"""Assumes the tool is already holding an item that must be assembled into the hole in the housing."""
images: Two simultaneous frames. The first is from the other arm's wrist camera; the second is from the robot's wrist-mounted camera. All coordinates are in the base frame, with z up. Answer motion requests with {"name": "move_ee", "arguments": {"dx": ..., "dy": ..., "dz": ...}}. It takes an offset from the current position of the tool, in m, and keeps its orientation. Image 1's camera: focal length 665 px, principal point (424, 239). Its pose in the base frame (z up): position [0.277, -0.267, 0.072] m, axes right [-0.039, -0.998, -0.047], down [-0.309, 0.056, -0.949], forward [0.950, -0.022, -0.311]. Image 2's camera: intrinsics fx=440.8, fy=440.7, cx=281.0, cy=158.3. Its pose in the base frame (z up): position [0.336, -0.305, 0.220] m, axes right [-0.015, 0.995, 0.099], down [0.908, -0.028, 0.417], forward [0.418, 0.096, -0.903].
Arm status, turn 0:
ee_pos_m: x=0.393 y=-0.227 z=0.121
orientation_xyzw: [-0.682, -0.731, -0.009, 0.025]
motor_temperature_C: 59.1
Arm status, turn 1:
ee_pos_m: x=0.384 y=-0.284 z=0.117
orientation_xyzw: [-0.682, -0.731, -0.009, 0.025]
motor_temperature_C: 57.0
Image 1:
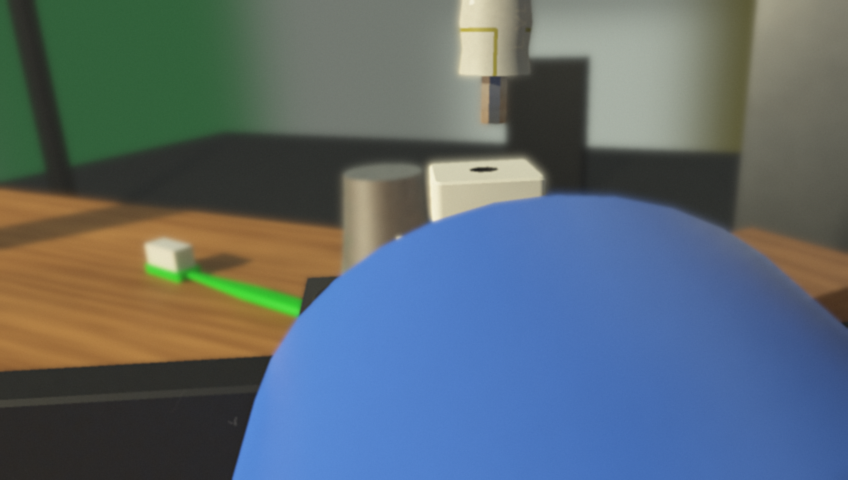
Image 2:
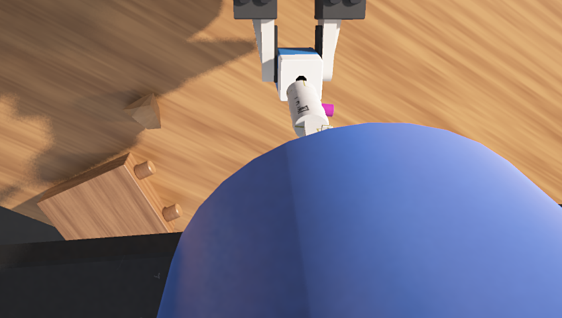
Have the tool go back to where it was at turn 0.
{"name": "move_ee", "arguments": {"dx": 0.009, "dy": 0.057, "dz": 0.004}}

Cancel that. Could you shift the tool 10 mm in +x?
{"name": "move_ee", "arguments": {"dx": 0.010, "dy": 0.000, "dz": 0.000}}

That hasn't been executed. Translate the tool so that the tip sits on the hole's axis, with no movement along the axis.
{"name": "move_ee", "arguments": {"dx": 0.000, "dy": 0.002, "dz": 0.000}}
